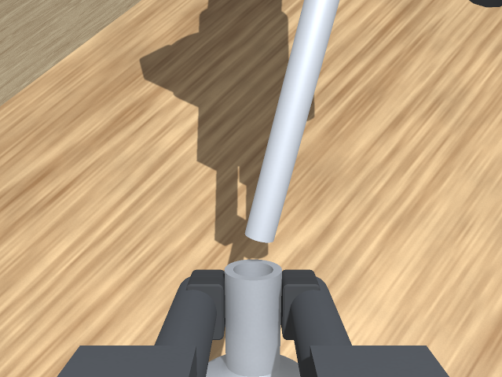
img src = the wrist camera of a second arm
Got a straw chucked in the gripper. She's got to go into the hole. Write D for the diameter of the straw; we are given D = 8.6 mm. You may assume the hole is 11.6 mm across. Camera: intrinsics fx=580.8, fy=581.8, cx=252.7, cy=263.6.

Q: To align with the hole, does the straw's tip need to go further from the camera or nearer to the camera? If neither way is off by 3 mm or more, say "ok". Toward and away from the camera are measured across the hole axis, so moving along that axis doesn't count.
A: ok
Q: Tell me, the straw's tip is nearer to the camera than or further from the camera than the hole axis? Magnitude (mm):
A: 0.7 mm further
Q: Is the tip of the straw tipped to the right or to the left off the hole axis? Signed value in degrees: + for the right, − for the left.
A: -14
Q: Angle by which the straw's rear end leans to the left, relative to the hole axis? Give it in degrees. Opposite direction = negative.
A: -14
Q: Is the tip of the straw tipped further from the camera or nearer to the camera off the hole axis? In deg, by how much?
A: 0°
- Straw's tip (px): x=259, y=236
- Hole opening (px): x=253, y=269
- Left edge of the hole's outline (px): x=233, y=269
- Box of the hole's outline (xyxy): [233, 262, 273, 276]
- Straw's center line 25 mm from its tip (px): x=281, y=151
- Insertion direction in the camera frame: [0.00, 0.93, 0.36]
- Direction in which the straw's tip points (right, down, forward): [-0.24, 0.91, 0.35]
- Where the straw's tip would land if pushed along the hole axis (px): x=259, y=268
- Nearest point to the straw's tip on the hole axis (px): x=253, y=237
